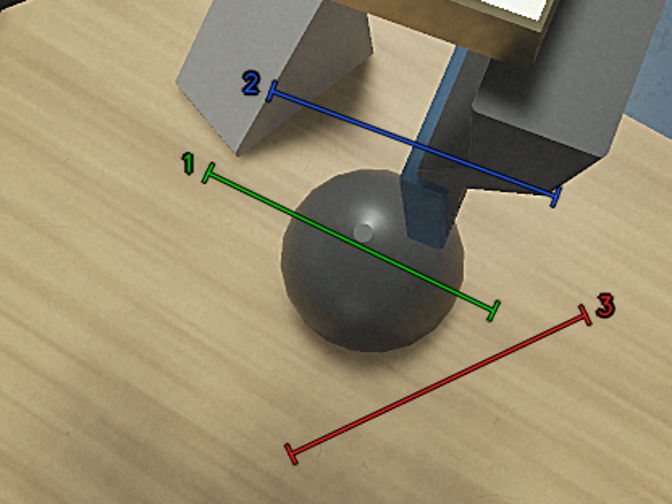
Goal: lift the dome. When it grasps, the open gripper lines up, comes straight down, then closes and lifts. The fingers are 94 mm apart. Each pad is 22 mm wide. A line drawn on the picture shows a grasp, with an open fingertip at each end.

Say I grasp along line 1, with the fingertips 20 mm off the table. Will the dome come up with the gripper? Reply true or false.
false
